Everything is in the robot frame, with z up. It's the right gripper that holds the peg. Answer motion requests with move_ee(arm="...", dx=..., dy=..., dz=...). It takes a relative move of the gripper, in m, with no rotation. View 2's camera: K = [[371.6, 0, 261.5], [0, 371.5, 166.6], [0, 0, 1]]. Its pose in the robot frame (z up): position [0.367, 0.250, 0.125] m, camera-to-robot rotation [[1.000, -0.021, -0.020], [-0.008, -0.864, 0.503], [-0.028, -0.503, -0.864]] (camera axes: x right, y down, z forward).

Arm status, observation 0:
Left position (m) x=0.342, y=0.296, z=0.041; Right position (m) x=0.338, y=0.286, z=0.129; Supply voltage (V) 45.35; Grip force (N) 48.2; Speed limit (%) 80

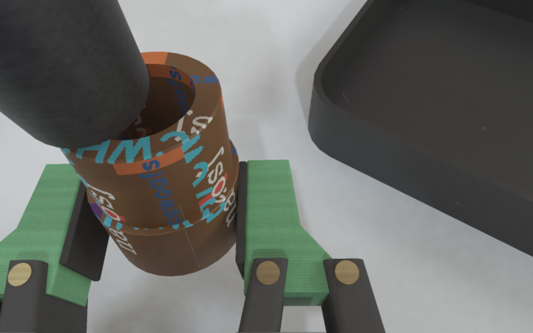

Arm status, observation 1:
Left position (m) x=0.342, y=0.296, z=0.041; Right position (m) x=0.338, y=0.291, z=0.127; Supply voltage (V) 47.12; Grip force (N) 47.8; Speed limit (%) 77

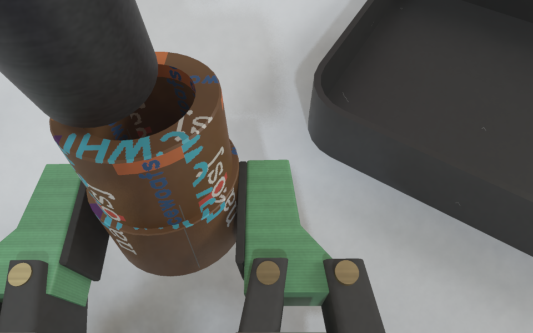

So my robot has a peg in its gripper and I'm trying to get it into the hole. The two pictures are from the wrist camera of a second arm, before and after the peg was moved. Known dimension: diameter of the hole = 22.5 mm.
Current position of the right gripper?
x=0.338, y=0.291, z=0.127
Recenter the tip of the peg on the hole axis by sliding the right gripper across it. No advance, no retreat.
move_ee(arm="right", dx=0.006, dy=0.000, dz=0.000)
